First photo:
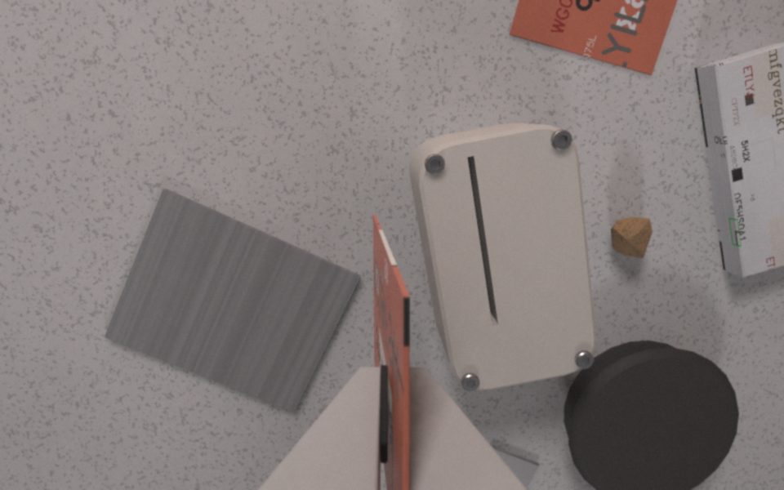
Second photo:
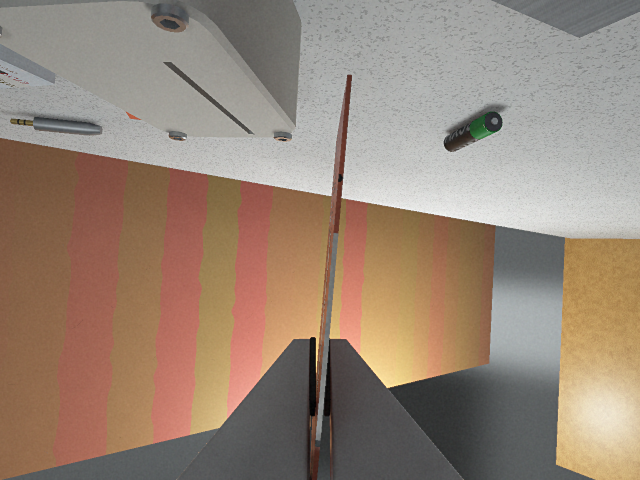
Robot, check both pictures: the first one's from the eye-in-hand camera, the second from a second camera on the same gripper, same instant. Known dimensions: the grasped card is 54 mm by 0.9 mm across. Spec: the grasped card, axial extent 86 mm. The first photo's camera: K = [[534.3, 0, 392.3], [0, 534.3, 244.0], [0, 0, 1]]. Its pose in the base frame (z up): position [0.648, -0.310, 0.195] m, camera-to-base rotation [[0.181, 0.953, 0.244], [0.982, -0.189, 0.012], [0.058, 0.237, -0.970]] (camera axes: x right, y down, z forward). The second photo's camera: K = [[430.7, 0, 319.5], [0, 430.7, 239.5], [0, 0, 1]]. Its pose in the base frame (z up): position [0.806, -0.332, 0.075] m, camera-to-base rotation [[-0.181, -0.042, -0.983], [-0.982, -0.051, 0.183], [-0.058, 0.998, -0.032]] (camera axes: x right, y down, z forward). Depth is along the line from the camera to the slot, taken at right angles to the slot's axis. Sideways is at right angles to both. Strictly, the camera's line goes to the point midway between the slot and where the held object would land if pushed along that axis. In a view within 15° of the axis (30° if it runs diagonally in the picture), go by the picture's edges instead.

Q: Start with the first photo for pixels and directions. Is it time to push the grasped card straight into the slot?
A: Not yet. Swing the grasped card's tail end 2.6 deg left and 2.0 deg to the far side, pivoting on its tip. Roll it 10.5 deg counterclockwise, as seen from its tail end. Move the grasped card 37.7 mm right and 1.5 mm to the near side. Then slide it straight in.
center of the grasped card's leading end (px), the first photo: (375, 302)
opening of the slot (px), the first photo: (483, 244)
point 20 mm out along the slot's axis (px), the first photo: (499, 261)
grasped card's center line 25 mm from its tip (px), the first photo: (380, 330)
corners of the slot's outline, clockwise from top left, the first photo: (467, 158), (474, 157), (498, 323), (492, 324)
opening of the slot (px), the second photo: (219, 106)
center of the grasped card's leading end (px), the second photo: (342, 115)
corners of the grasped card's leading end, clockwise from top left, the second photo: (346, 76), (351, 77), (339, 138), (336, 138)
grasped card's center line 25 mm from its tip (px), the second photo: (333, 218)
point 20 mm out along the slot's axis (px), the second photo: (214, 177)
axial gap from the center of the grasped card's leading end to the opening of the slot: 5.9 mm
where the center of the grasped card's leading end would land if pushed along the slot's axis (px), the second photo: (343, 91)
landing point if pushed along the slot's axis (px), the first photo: (374, 296)

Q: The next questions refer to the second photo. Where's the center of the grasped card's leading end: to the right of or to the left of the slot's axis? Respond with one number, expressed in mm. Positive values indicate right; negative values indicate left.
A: 31.8
